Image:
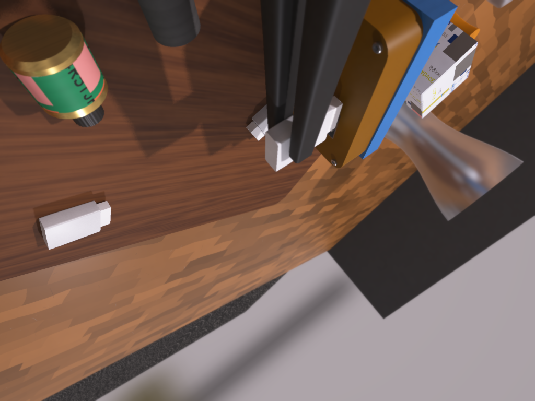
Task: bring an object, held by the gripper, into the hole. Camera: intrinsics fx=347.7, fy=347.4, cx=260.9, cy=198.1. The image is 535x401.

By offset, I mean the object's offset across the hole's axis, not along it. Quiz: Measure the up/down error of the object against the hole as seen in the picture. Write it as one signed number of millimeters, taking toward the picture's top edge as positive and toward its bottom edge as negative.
+3.7 mm

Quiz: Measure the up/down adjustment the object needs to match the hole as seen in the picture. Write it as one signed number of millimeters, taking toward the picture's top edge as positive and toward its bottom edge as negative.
-3.7 mm

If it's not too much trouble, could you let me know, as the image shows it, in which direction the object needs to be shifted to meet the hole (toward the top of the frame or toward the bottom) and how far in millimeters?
Toward the bottom of the frame, 3.7 mm

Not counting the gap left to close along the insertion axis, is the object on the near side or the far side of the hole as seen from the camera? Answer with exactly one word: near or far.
near
